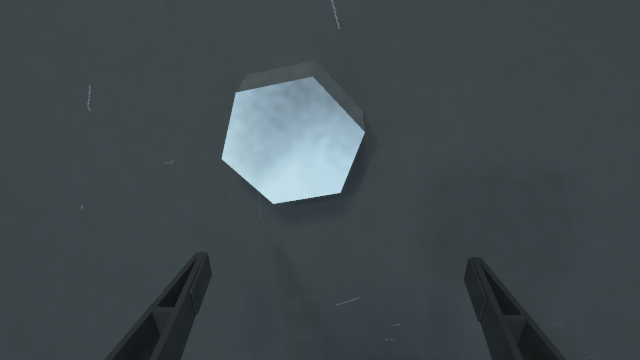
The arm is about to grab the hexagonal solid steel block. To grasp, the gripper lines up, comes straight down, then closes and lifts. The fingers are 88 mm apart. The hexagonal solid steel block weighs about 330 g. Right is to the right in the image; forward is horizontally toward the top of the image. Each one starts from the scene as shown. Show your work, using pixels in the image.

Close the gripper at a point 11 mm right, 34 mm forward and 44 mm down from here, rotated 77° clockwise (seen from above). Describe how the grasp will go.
Open fingertips: (344, 7) and (386, 213)
Their height above the table: 10 mm
Way in: clear.
The fingers overlap it by 10 mm from their tips.
They only catch its edge, so the first finger pushes it aside.
Answer: A finger catches its edge, and pushes it aside.

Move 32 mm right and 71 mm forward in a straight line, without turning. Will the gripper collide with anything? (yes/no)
Path of the gripper's tip: (336, 266) to (469, 60)
Height above the table: 55 mm to 55 mm
Nothing is in the way.
Answer: no

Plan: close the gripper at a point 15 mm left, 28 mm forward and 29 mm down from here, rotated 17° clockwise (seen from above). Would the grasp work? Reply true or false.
Open fingertips: (179, 119) and (409, 184)
Their height above the table: 26 mm
Way in: clear.
Between the pads: nothing. They close 5 mm short of it.
Answer: false

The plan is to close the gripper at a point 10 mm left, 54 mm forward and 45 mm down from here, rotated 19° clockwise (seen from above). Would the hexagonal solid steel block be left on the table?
Open fingertips: (196, 31) and (422, 109)
Their height above the table: 9 mm
Way in: clear.
The fingers overlap it by 11 mm from their tips.
They meet a corner or a slope.
That's too steep for friction to hold.
Answer: Yes

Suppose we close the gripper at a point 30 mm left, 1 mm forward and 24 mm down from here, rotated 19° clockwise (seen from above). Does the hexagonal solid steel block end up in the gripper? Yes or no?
Open fingertips: (150, 187) and (365, 250)
Their height above the table: 30 mm
Way in: clear.
Between the pads: nothing. They close 10 mm short of it.
Answer: No
